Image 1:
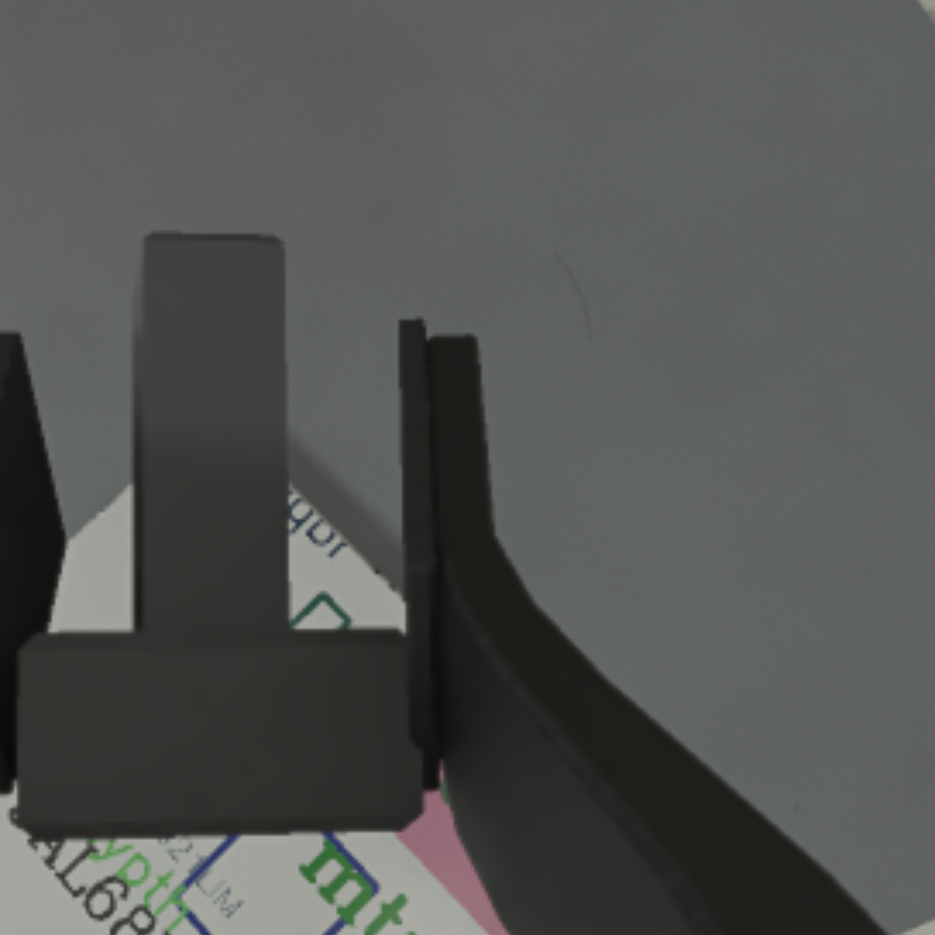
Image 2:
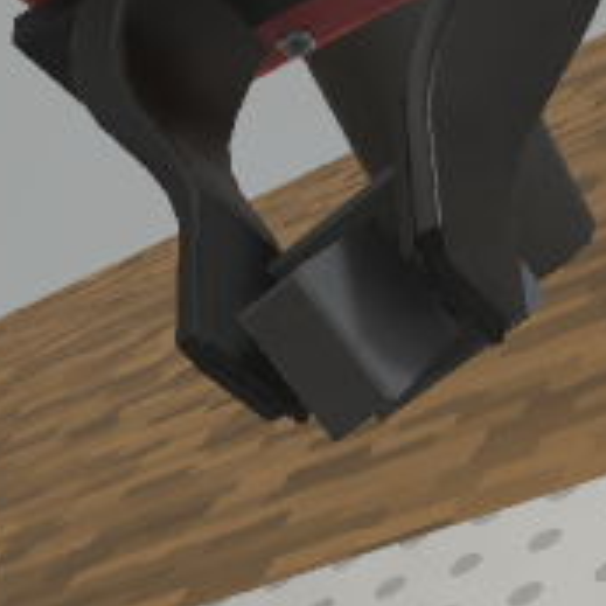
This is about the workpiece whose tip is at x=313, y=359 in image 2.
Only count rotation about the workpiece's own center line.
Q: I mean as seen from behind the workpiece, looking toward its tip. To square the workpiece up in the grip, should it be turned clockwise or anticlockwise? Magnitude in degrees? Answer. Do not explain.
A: Anticlockwise, 13 degrees

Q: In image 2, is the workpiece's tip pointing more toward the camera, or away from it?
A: Toward

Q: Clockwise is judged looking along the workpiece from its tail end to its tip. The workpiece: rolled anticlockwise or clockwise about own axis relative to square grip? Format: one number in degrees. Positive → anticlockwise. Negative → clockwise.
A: -13

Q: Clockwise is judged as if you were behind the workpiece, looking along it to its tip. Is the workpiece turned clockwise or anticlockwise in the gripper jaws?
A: Clockwise
